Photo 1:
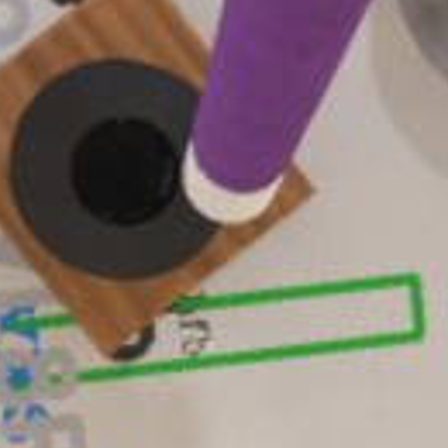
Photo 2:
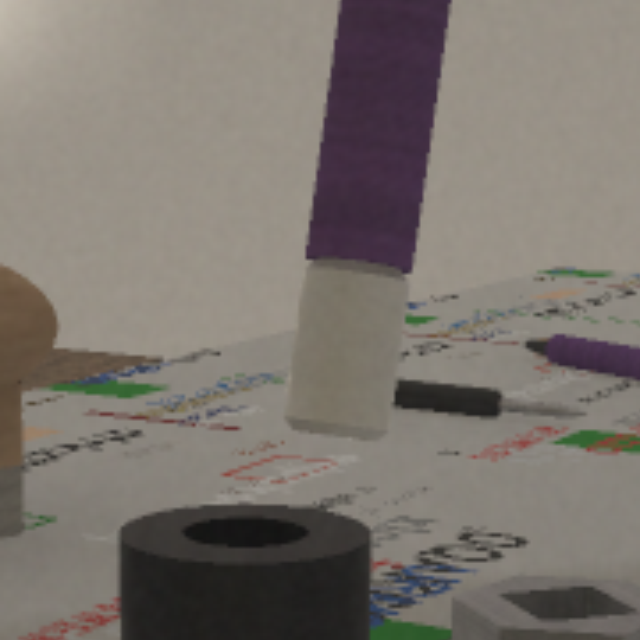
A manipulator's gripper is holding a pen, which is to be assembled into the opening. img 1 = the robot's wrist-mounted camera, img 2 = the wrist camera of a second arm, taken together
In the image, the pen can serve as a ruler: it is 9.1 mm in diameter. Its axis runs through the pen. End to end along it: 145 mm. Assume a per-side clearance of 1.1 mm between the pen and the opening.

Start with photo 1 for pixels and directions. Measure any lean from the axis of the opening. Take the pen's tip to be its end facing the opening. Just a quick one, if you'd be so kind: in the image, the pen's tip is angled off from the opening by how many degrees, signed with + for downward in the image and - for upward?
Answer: +13°
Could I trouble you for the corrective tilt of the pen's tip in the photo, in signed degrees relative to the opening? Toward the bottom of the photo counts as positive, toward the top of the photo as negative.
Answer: -13°
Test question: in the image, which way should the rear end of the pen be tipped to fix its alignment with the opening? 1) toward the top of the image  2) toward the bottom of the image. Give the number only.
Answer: 2
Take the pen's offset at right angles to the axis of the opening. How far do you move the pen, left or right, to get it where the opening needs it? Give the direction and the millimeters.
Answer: 9.9 mm left
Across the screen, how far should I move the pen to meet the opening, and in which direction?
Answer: 9.9 mm to the left
